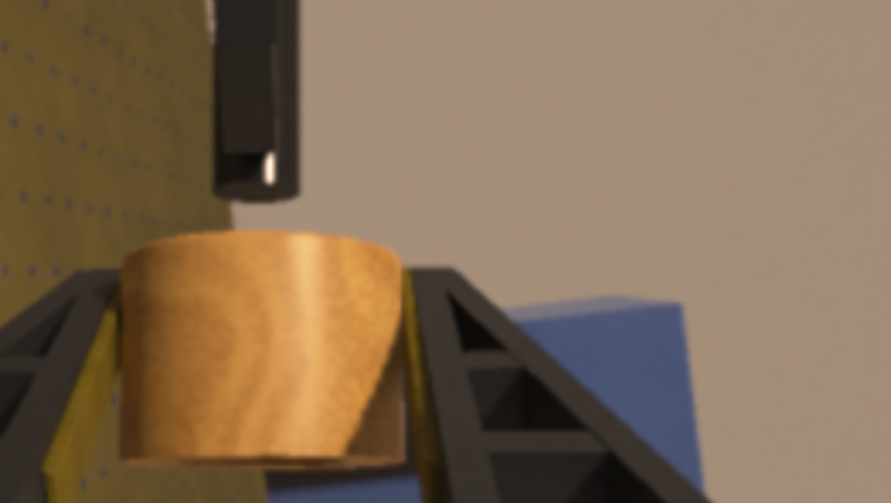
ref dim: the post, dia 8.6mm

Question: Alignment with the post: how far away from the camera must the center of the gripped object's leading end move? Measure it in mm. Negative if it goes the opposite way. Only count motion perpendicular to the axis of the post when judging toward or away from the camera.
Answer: 16.7
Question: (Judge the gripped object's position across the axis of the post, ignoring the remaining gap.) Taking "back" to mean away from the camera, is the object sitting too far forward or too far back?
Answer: too far forward
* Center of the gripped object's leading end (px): [263, 261]
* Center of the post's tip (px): [256, 192]
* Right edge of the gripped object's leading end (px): [400, 262]
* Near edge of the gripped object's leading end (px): [264, 230]
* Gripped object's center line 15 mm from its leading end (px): [262, 445]
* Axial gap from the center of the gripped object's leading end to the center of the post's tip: 10.2 mm
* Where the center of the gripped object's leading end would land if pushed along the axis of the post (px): [263, 141]
